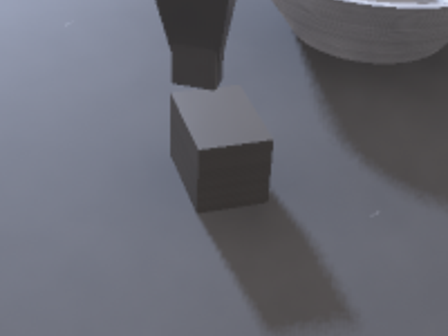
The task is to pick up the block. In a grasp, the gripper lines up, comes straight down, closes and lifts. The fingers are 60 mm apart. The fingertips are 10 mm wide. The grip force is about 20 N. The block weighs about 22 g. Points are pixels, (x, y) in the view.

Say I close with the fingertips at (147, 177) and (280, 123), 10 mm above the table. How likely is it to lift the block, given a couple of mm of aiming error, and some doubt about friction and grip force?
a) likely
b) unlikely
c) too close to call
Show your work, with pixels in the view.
Way in: clear.
The fingers overlap it by 17 mm from their tips.
Width at the pads: 31 mm
Once gripped, the pads press on it about 5° from head-on.
Weight: about 22 g
Center of mass: (218, 147), 4 mm horizontally from the middle of where it's gripped
The pads can hold that.
Answer: a
